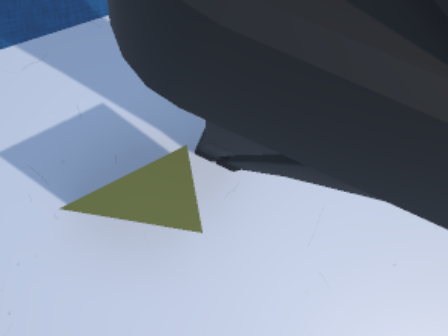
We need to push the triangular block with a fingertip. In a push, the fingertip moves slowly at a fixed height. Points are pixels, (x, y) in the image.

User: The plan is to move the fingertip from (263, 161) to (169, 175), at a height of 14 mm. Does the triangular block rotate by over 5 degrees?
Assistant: Yes
